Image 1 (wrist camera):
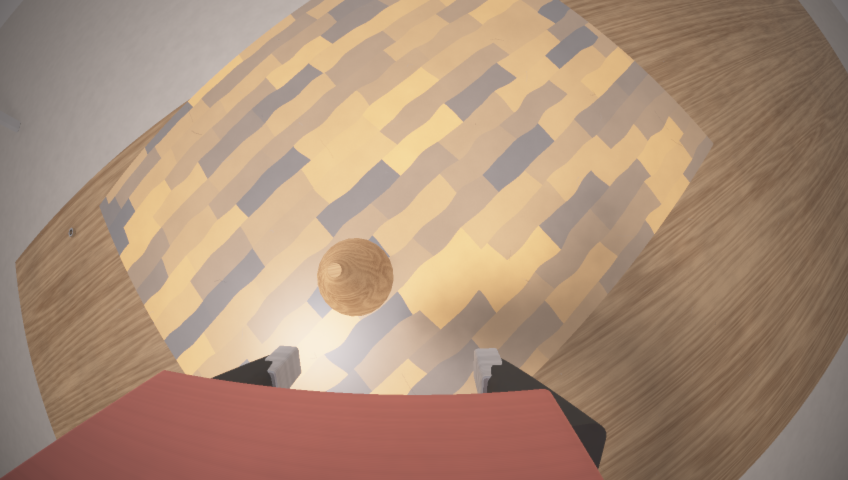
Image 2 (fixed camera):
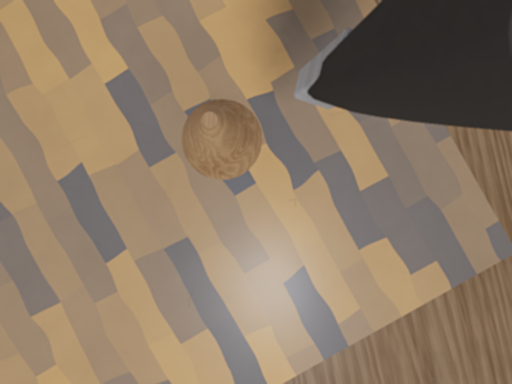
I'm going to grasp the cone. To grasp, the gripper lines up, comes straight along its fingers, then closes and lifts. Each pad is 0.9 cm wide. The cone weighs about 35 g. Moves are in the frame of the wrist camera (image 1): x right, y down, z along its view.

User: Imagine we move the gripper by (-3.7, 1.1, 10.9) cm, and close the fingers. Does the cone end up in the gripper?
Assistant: No

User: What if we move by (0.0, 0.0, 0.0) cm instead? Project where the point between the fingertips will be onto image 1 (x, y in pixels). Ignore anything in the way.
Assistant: (385, 364)

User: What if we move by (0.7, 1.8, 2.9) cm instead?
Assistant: (406, 380)

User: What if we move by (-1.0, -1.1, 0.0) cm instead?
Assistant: (356, 336)

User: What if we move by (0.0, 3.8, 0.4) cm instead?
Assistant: (388, 443)

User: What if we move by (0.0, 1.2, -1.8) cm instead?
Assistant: (380, 411)

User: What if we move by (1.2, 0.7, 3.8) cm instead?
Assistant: (417, 352)

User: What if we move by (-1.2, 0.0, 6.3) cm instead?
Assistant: (375, 325)

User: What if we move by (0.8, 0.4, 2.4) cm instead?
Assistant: (408, 354)
